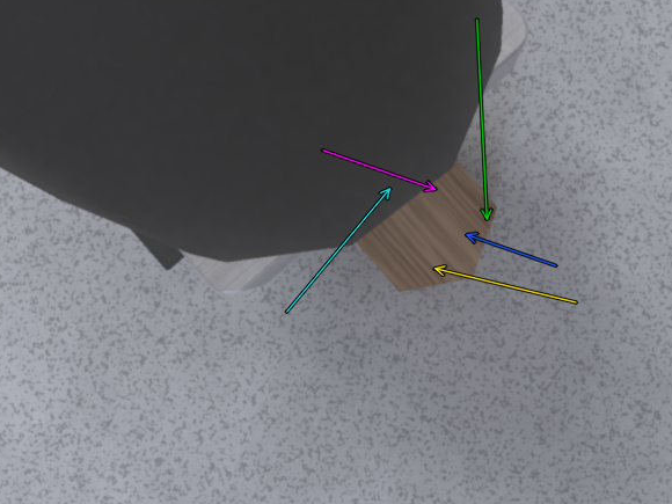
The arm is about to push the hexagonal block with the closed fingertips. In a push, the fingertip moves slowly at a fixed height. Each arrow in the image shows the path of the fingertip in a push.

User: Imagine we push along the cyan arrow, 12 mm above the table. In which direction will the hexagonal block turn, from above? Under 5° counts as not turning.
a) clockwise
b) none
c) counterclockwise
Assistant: a
